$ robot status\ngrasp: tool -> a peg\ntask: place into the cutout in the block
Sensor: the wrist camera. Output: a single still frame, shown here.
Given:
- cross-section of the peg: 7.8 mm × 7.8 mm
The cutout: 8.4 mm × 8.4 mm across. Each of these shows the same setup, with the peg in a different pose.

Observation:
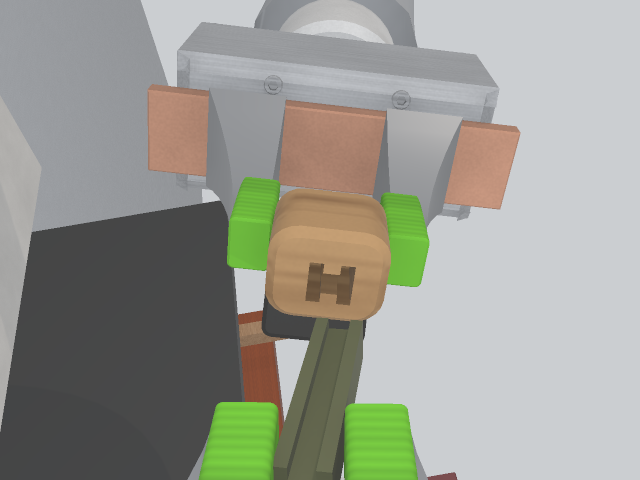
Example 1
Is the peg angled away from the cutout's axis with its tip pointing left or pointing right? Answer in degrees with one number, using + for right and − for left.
8.2
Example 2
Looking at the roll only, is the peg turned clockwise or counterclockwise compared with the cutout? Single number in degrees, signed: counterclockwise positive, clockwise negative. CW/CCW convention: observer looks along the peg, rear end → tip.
8.4

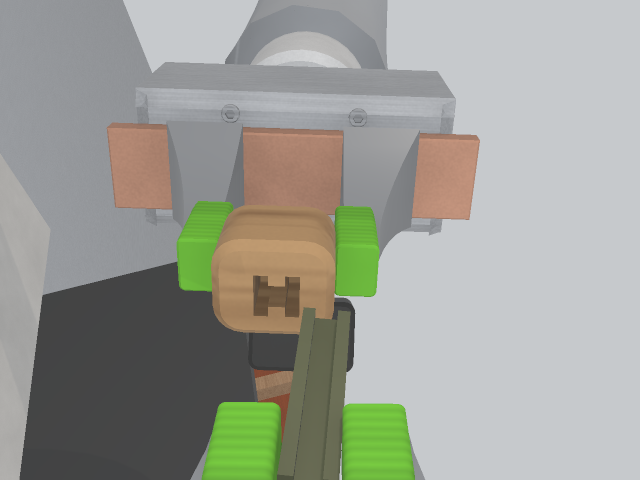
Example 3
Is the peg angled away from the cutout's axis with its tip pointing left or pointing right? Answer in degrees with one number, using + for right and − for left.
2.8
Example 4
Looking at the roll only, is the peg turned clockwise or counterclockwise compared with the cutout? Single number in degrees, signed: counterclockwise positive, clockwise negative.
-1.9

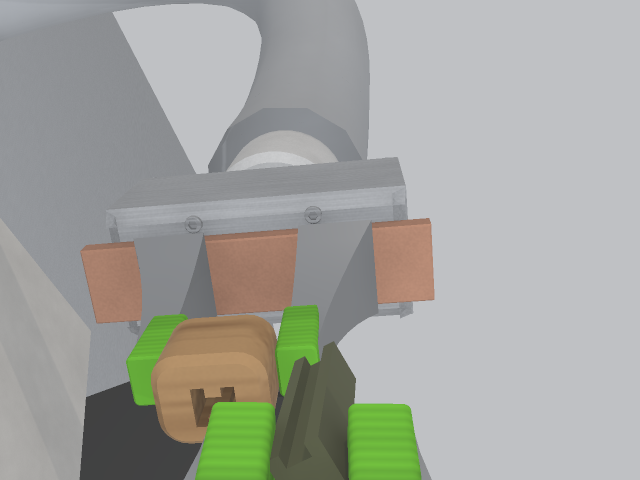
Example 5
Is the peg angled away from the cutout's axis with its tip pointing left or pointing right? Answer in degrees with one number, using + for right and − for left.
3.5
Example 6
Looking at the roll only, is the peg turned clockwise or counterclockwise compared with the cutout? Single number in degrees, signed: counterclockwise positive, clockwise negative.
24.7

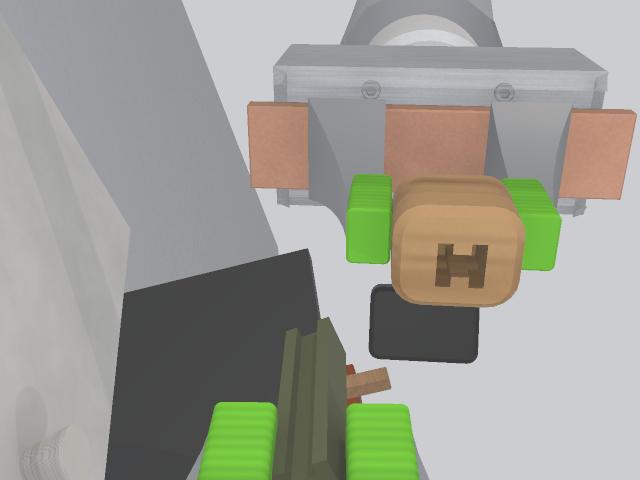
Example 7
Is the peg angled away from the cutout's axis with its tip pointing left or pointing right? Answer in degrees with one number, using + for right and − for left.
-4.2
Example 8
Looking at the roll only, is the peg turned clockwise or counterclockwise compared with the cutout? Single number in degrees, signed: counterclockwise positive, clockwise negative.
22.4

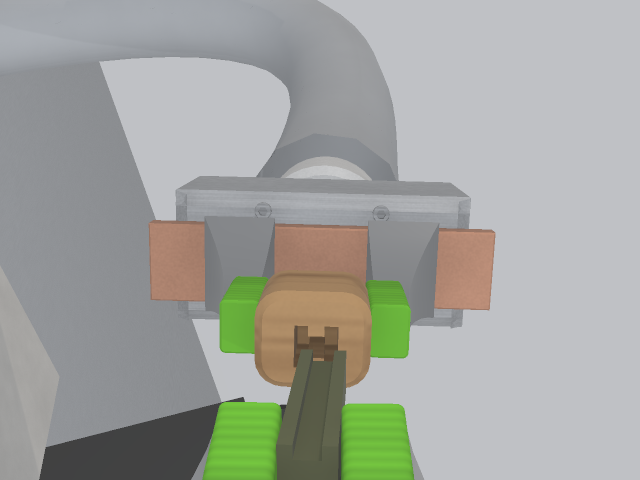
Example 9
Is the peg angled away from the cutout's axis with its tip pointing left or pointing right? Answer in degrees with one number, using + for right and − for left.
2.5
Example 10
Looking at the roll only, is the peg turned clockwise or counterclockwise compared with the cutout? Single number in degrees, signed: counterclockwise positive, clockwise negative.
1.2

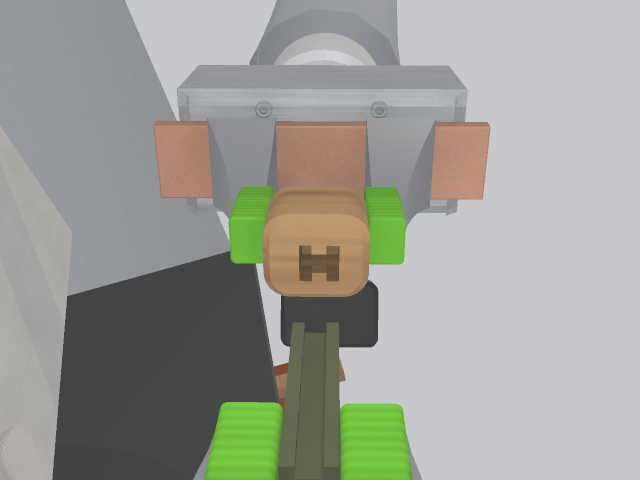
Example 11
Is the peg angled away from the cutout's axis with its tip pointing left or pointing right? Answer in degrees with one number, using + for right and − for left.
0.0
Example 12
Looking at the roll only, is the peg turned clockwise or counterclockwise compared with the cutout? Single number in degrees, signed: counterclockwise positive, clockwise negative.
0.0

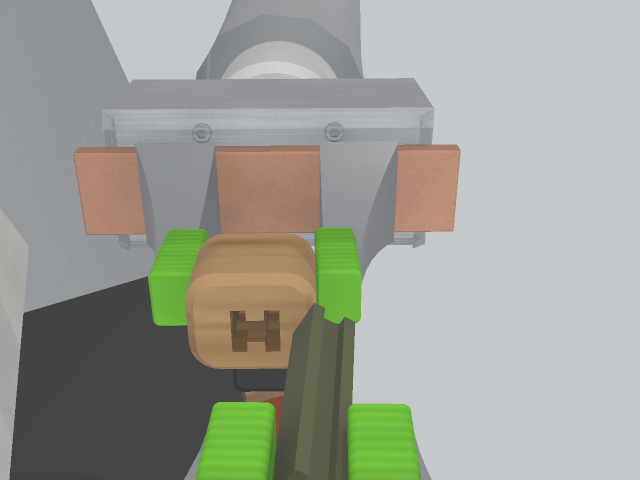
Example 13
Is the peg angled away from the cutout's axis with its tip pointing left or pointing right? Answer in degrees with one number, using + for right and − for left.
4.6
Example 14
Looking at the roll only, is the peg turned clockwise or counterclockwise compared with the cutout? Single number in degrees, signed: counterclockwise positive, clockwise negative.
-28.5

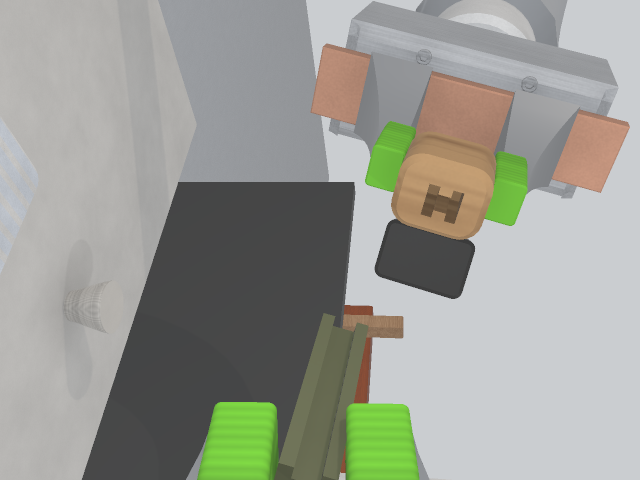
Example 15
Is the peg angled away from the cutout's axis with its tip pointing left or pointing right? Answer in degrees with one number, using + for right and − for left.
-4.8
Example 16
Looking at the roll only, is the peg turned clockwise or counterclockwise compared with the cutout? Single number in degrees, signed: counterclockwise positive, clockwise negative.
-1.3
